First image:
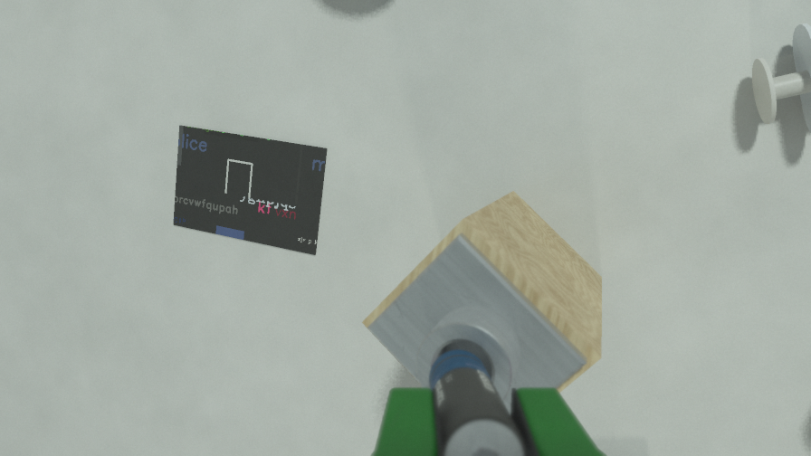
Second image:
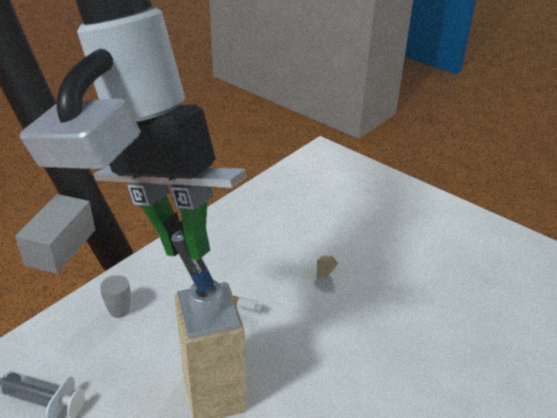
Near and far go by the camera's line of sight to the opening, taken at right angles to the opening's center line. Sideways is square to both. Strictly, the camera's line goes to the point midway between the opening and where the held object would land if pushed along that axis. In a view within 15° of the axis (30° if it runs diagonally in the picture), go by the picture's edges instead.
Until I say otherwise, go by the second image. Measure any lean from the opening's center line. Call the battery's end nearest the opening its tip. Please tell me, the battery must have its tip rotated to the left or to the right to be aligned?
To the left.
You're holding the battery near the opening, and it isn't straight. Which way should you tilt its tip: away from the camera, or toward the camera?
away
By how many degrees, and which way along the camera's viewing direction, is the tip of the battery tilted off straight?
5° toward the camera
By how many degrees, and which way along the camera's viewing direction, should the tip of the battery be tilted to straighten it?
5° away from the camera
